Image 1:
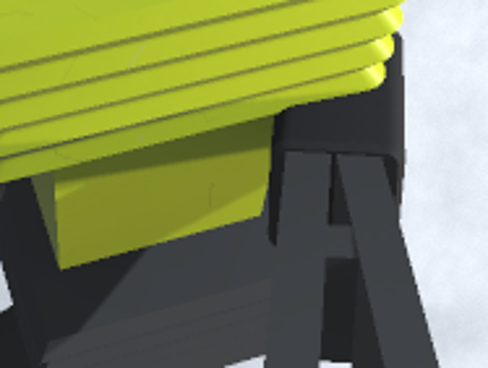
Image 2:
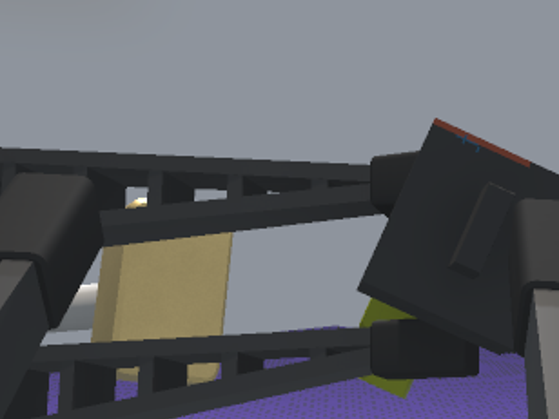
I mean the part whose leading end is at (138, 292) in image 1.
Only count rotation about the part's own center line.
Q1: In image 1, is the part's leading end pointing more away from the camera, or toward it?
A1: Away
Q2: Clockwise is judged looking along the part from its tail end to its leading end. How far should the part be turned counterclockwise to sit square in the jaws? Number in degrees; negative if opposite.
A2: -24
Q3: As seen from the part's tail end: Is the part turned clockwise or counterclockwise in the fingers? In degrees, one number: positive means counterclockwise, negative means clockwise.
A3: 24
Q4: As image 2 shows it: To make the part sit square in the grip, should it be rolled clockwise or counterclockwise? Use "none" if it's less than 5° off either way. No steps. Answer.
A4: Counterclockwise
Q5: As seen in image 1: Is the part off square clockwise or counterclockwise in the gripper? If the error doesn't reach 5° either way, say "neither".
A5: Counterclockwise
